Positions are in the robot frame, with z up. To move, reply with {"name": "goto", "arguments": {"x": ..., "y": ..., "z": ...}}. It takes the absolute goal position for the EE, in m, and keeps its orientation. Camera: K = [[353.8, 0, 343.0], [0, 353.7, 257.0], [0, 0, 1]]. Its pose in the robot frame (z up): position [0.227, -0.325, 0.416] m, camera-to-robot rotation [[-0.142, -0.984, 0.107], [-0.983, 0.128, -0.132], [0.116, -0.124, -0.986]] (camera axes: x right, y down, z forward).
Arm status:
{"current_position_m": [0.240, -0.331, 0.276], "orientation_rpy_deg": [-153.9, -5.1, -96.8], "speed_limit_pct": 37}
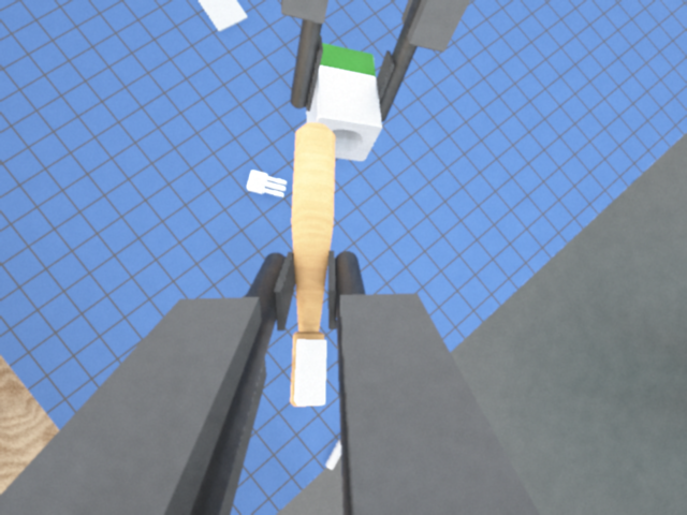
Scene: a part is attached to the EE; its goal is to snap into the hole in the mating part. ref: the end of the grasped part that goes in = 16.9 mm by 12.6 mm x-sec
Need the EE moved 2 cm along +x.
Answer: {"name": "goto", "arguments": {"x": 0.260, "y": -0.331, "z": 0.276}}
